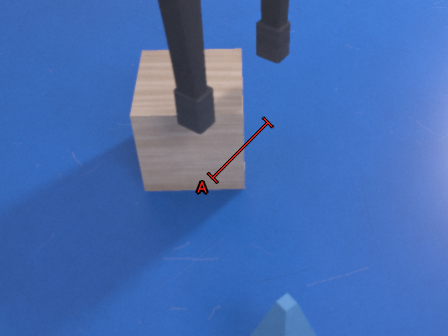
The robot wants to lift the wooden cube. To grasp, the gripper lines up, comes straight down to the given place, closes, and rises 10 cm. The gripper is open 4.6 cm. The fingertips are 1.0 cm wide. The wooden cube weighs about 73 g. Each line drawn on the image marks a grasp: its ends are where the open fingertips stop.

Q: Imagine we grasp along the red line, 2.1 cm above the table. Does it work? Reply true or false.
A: false
